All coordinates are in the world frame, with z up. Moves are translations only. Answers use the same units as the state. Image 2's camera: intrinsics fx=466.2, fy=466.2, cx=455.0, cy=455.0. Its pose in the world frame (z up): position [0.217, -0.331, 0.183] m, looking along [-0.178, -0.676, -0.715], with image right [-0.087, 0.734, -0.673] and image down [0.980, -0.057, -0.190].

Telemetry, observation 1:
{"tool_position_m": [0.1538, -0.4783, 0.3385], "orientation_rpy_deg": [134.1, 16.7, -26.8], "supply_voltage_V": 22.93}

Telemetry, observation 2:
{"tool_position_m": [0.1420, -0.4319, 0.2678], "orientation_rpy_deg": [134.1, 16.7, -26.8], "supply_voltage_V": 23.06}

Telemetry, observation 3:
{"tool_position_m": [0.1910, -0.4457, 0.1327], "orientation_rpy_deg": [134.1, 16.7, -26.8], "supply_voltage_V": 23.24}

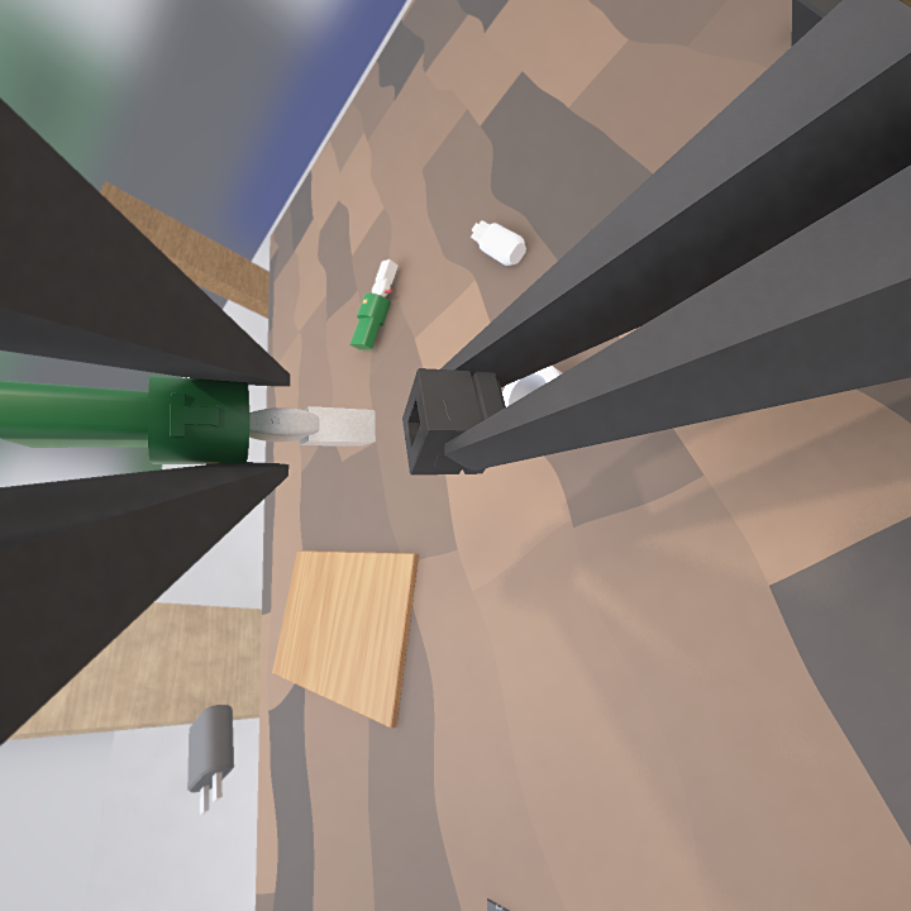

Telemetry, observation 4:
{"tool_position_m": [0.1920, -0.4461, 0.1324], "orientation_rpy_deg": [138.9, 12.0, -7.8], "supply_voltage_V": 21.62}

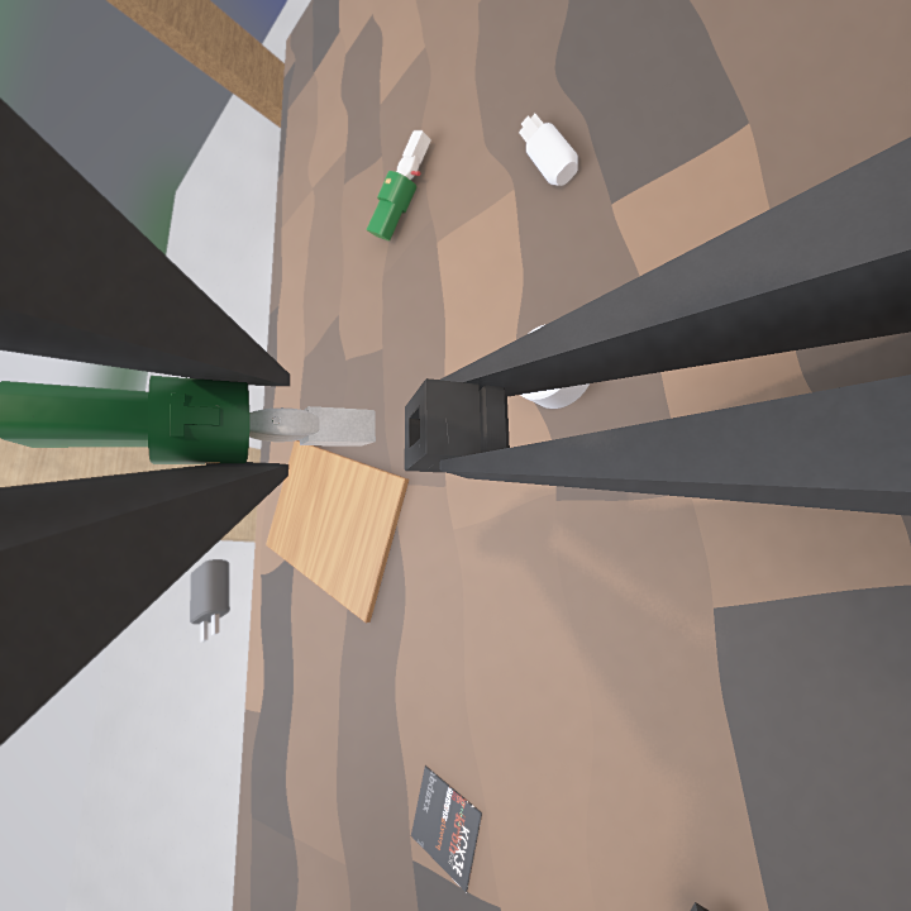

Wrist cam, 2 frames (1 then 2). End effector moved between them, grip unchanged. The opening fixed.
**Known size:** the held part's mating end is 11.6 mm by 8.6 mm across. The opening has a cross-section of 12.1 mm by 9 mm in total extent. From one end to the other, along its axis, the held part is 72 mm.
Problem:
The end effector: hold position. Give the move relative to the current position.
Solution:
[0.0000, 0.0000, 0.0000]
